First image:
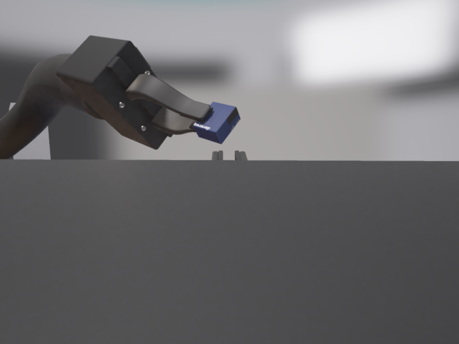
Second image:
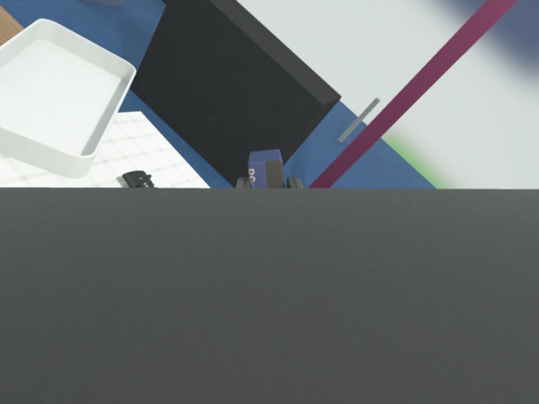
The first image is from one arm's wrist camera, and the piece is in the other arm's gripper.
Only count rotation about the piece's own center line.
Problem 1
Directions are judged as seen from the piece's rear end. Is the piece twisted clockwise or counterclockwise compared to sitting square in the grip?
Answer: Counterclockwise

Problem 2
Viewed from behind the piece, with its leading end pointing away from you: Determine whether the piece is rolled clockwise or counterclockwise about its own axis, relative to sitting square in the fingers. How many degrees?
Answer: Counterclockwise, 7°

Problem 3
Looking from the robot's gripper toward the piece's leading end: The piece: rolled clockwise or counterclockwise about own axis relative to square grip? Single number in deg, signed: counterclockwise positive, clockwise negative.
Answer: +7
